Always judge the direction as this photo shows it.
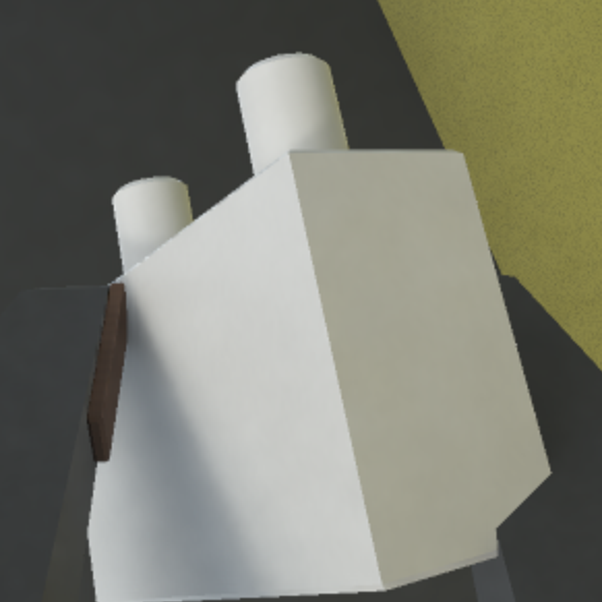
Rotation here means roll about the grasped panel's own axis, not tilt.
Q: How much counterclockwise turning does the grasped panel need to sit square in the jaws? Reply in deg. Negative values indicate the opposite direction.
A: 30
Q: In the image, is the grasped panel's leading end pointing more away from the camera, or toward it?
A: away
